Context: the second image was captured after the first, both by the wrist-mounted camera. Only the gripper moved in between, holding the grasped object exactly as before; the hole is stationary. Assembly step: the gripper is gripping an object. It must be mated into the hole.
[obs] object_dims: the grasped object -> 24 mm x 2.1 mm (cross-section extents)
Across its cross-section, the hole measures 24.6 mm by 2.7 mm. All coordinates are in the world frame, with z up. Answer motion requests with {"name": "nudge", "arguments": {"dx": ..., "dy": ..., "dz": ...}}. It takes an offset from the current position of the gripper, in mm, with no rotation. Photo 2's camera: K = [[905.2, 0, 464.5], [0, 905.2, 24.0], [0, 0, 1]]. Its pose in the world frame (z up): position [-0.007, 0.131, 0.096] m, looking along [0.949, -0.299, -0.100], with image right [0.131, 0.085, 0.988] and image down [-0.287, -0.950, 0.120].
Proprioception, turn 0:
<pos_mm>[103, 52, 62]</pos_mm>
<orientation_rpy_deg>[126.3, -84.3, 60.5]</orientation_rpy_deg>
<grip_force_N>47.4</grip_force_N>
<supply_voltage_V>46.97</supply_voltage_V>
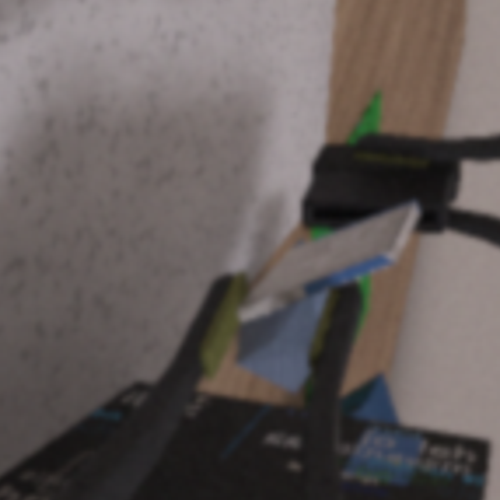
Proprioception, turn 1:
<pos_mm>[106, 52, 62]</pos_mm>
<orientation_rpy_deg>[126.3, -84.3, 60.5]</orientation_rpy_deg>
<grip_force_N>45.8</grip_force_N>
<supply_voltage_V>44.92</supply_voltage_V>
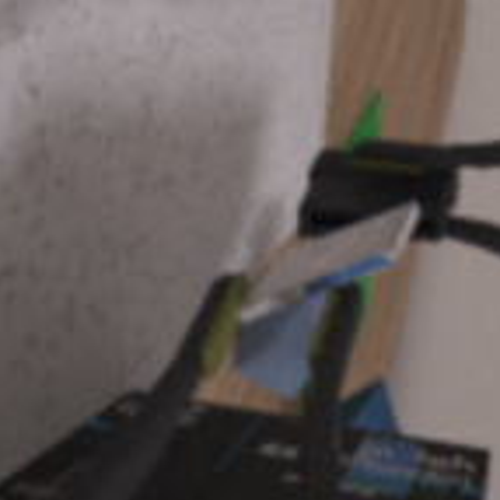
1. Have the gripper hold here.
{"name": "nudge", "arguments": {"dx": 0, "dy": 0, "dz": 0}}
